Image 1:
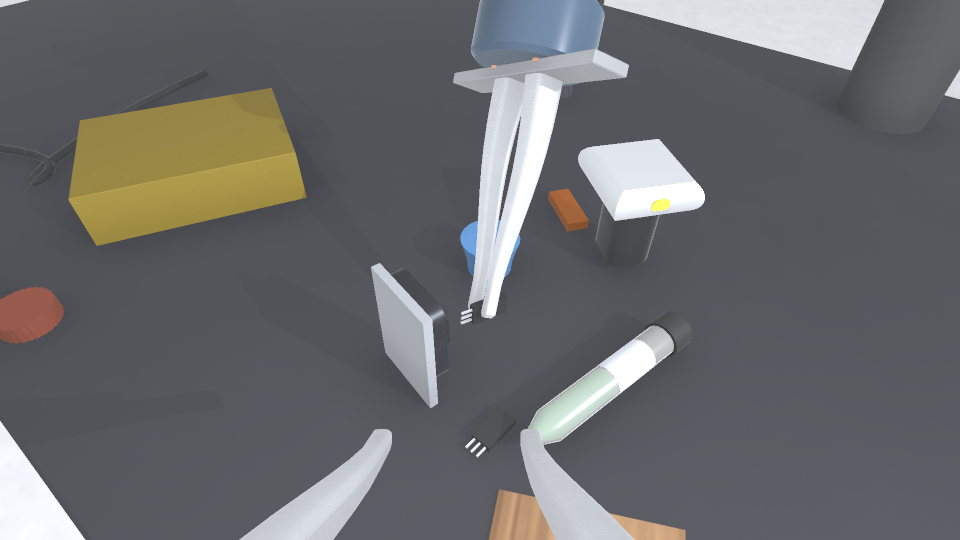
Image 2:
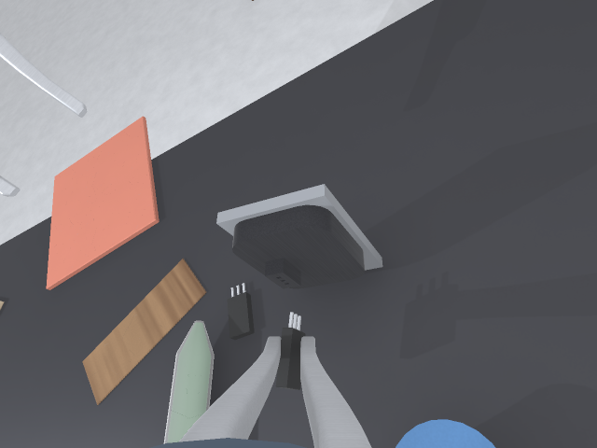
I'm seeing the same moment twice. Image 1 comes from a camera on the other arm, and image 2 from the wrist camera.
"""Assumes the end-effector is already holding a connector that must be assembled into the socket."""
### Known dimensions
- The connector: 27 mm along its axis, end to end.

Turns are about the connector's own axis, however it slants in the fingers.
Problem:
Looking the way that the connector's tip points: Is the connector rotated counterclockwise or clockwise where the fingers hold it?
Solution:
counterclockwise
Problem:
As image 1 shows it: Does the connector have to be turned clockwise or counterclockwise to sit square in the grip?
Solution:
counterclockwise
